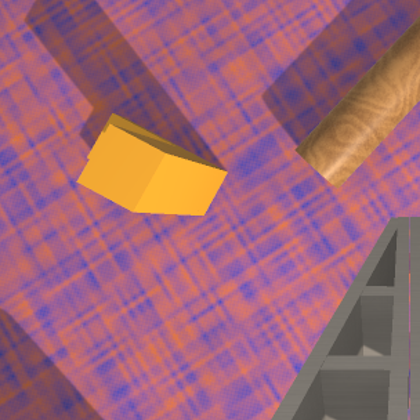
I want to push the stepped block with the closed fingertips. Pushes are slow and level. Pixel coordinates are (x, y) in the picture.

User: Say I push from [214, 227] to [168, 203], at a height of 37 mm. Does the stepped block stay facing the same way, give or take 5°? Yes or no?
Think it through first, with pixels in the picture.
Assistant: In the picture, it goes mostly left.
The center of mass is at [157, 171]. Projected to the push's height, it's at [151, 170].
The push's line passes below the center of mass.
Pushing left, below the center of mass, turns it clockwise.
Answer: No
